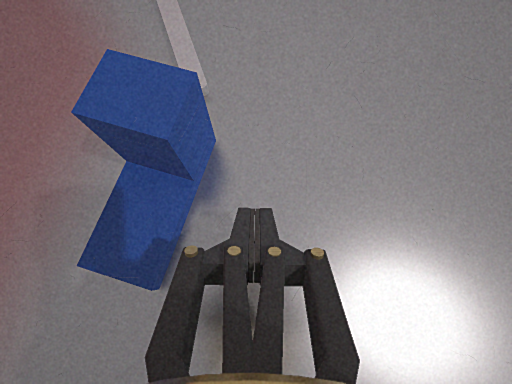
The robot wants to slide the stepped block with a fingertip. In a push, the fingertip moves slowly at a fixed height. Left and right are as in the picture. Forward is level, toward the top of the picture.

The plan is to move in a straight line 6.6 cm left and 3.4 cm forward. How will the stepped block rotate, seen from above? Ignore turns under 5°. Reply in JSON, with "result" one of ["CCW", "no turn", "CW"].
{"result": "no turn"}

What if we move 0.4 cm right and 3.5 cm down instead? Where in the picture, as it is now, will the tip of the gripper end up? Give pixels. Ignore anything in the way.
(261, 229)

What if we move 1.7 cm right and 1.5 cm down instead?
(287, 223)

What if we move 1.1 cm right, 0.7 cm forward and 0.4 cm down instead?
(277, 205)

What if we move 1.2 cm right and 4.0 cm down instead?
(274, 230)

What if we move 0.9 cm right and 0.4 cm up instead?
(274, 215)
